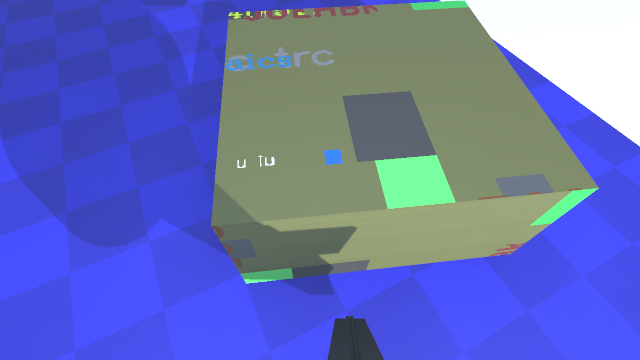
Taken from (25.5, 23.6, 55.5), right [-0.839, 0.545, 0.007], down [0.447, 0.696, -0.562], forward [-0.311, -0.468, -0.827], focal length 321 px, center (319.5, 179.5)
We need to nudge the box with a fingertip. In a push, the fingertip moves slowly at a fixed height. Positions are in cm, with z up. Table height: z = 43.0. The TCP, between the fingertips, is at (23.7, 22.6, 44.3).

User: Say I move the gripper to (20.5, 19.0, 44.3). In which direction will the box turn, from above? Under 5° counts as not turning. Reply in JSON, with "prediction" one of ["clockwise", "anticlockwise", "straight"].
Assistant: {"prediction": "straight"}

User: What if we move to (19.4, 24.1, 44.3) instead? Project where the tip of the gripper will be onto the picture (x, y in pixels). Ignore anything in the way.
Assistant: (476, 295)

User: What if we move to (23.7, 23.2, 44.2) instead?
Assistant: (358, 346)

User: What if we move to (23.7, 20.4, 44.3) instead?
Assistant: (312, 272)

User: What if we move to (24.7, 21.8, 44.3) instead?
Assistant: (308, 325)

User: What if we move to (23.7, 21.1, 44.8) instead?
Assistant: (322, 284)
